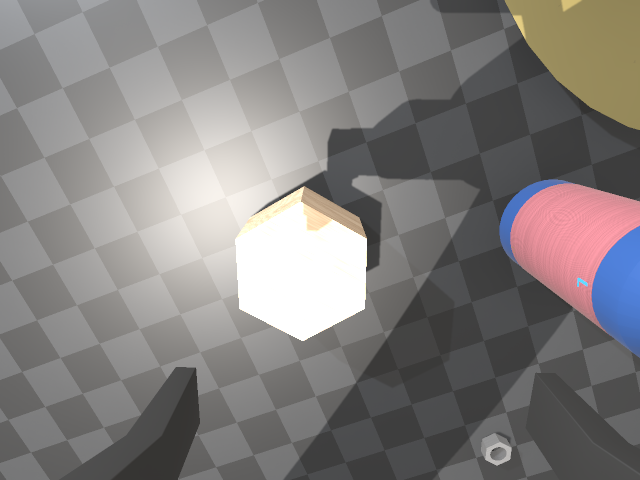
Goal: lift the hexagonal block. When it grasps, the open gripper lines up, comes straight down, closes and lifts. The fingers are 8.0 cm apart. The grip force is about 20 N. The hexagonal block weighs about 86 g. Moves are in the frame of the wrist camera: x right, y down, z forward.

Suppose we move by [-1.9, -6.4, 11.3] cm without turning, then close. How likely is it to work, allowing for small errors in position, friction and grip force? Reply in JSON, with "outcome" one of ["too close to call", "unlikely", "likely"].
{"outcome": "unlikely"}

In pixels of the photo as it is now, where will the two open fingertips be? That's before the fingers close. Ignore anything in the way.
[224, 186] and [384, 189]
